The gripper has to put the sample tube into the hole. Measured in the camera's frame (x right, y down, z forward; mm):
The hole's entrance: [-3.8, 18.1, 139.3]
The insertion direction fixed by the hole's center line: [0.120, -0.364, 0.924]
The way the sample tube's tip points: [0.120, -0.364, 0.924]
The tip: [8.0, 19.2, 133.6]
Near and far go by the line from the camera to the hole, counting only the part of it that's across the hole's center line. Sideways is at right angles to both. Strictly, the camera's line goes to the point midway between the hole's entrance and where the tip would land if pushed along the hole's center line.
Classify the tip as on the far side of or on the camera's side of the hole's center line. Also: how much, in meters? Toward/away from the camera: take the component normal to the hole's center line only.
Camera's side, 0.0032 m
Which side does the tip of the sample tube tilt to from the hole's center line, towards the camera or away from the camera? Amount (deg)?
0°
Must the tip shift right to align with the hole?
No
